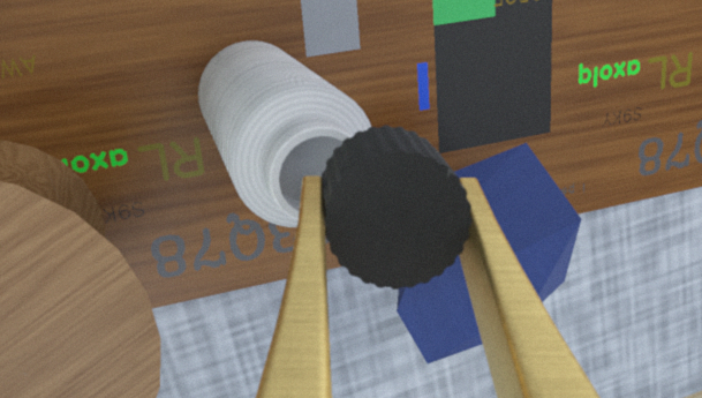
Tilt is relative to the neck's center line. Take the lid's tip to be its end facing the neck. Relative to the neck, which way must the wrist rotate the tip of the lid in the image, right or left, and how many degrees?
Left, 13.8 degrees
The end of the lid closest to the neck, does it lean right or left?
It leans right.
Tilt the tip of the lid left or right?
Left
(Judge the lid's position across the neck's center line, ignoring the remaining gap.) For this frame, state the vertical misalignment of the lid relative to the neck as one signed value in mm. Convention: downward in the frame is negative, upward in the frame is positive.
+0.7 mm
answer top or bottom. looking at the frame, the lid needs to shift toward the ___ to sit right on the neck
bottom
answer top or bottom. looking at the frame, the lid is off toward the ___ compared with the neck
top
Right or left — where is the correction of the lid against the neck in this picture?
Left
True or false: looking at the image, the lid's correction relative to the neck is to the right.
False
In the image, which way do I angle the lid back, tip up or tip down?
Tip up
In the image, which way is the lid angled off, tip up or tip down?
Tip down
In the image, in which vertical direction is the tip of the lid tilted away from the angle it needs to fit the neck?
Down
